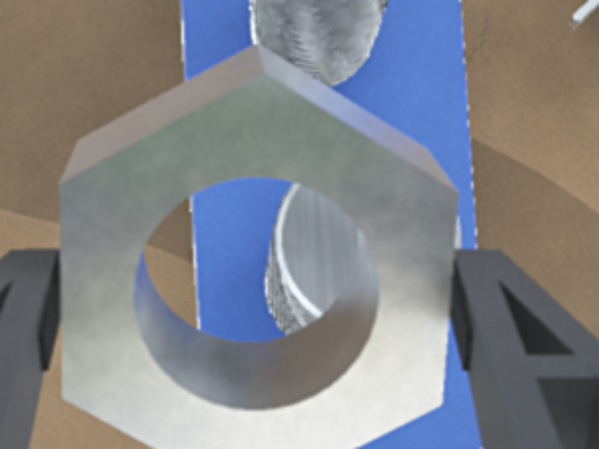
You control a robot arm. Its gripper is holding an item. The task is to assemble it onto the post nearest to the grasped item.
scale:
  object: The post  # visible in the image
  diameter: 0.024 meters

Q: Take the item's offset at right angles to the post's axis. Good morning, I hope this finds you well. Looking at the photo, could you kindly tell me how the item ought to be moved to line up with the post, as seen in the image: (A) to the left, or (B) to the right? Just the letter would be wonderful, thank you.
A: B
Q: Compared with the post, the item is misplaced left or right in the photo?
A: Left
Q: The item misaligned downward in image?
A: Yes
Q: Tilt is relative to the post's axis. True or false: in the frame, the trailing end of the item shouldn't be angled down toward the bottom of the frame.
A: True
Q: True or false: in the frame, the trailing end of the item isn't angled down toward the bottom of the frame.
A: False
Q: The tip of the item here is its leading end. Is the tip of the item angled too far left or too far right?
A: Too far left
